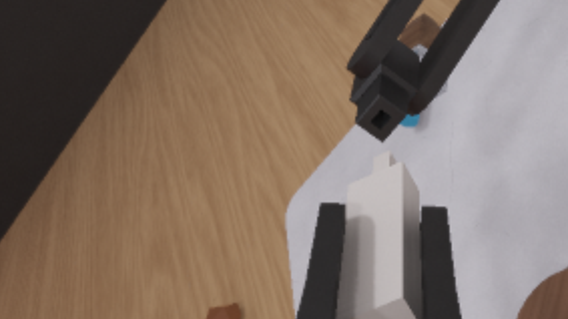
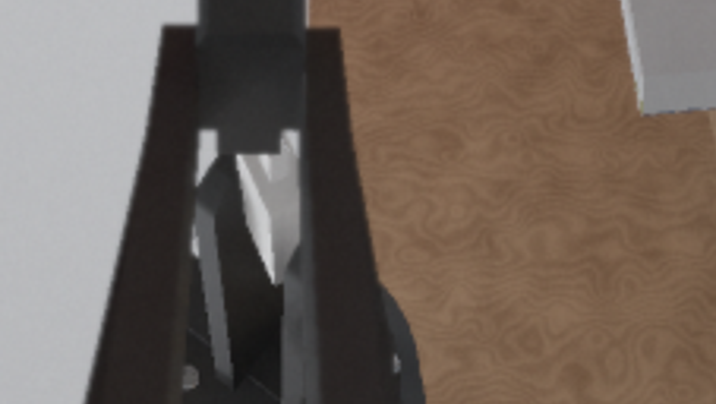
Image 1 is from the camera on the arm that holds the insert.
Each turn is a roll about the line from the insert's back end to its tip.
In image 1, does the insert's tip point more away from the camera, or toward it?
Away

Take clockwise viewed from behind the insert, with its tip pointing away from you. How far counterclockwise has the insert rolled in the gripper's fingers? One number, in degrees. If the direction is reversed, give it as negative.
29

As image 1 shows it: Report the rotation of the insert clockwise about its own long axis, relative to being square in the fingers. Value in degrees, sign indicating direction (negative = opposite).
-29
